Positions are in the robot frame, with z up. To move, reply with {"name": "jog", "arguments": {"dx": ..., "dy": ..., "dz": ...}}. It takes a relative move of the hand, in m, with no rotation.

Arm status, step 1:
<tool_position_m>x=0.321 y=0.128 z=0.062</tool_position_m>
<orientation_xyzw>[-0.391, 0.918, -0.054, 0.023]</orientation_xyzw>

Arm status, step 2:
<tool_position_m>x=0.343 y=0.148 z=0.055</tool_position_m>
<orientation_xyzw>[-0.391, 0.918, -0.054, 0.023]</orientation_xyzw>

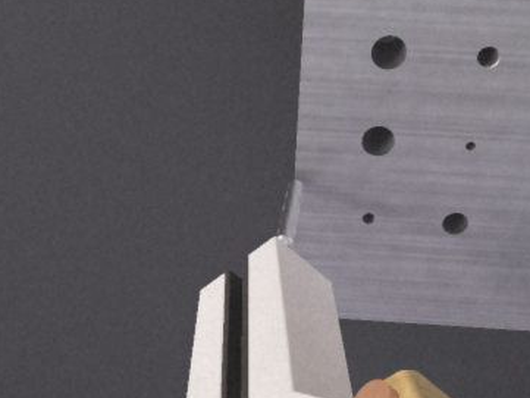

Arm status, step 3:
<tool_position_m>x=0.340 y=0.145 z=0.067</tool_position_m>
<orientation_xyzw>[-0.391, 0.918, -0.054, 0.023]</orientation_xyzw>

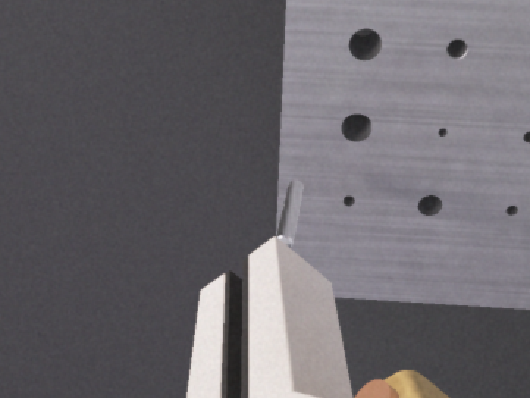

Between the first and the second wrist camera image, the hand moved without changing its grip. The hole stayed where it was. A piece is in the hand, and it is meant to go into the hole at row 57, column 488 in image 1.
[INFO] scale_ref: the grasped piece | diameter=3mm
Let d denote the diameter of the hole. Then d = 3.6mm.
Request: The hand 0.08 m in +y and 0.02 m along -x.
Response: {"name": "jog", "arguments": {"dx": -0.020, "dy": 0.080, "dz": 0.000}}

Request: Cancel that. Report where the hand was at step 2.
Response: x=0.343 y=0.148 z=0.055

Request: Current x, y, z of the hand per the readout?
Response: x=0.340 y=0.145 z=0.067
